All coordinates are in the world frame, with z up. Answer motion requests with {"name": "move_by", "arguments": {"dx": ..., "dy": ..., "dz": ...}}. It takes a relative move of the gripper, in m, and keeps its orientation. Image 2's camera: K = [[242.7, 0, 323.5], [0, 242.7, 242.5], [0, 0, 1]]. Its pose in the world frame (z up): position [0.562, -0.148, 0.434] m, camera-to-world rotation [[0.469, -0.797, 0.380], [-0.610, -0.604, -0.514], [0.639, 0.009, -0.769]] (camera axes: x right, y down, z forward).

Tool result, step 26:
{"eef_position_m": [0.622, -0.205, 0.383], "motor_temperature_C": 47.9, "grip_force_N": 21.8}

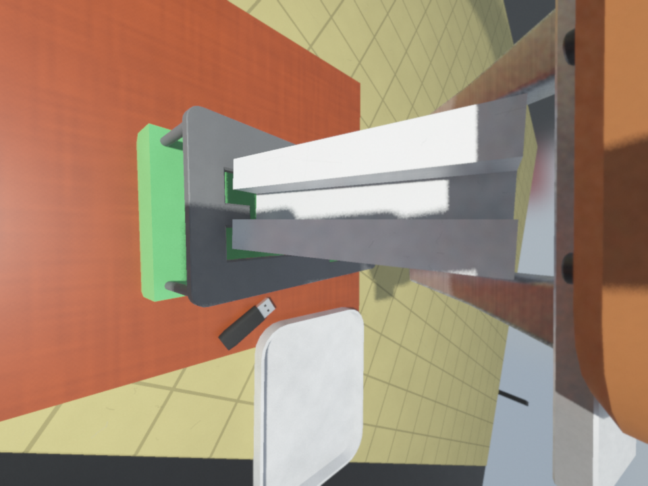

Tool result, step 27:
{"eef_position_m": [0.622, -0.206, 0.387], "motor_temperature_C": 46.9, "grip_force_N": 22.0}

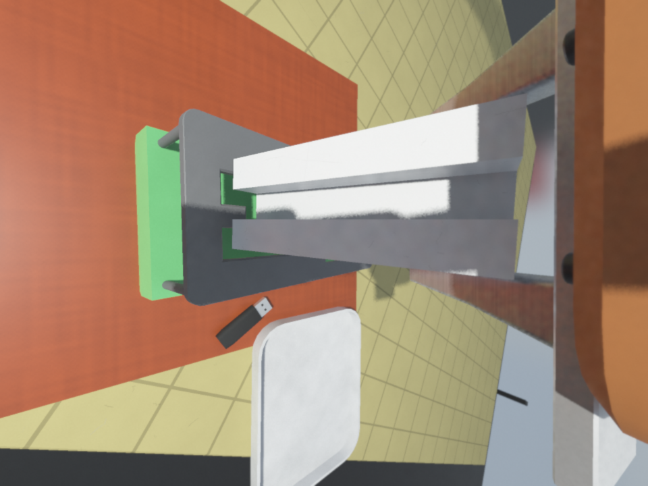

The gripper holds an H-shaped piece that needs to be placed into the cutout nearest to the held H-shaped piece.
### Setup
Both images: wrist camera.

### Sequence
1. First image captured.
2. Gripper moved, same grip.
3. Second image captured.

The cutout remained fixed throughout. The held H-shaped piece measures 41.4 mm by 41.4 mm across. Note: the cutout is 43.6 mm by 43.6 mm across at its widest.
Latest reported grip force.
22.0 N
